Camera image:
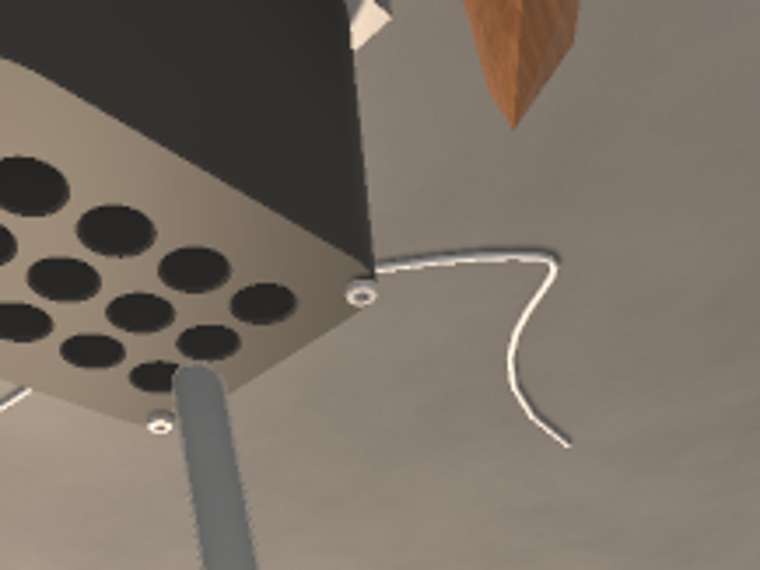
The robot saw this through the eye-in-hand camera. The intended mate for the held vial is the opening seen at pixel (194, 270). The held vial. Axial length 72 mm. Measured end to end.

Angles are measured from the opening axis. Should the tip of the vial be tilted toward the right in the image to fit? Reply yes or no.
yes
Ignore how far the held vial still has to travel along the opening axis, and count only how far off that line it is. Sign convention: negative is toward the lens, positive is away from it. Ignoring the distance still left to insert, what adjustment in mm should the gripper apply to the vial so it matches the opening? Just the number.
9
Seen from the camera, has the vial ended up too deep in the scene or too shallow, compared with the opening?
Too shallow
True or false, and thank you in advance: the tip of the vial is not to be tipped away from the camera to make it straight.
True
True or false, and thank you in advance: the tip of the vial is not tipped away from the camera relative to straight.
False
